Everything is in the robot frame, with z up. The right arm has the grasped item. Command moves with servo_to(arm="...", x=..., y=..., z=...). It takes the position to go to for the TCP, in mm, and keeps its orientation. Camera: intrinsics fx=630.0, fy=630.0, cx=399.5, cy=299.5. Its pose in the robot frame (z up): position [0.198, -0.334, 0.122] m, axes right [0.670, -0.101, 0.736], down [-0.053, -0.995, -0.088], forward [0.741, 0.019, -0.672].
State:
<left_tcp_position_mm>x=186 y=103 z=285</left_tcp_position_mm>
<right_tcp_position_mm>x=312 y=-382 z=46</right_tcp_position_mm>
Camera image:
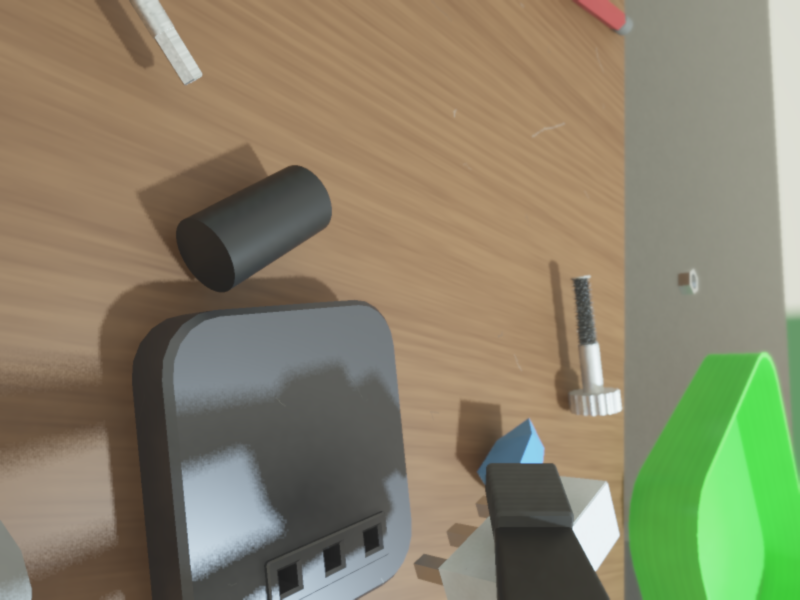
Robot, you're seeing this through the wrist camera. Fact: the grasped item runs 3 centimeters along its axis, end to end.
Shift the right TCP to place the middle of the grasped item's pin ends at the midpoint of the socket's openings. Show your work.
Now at x=312 y=-382 z=46
Move by x=-21 y=-1 z=-16
x: 312 - 21 = 291
y: -382 - 1 = -383
z: 46 - 16 = 30
Answer: servo_to(arm="right", x=291, y=-383, z=30)
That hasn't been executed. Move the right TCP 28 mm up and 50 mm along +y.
servo_to(arm="right", x=312, y=-332, z=74)
